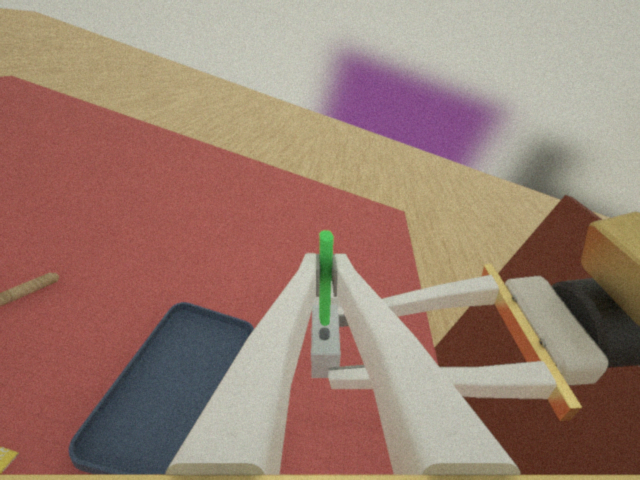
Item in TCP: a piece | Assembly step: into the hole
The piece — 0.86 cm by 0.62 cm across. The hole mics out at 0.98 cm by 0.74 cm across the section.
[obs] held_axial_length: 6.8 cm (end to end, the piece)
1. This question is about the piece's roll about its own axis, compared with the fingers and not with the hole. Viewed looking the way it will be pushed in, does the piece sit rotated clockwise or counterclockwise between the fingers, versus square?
counterclockwise

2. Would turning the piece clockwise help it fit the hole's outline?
Yes.

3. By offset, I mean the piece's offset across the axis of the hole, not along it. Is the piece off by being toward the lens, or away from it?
Away from the lens, 2.1 mm.

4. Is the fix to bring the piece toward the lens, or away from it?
Toward the lens, 2.1 mm.

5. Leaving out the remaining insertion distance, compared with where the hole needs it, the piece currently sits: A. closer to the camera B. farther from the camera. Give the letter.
B
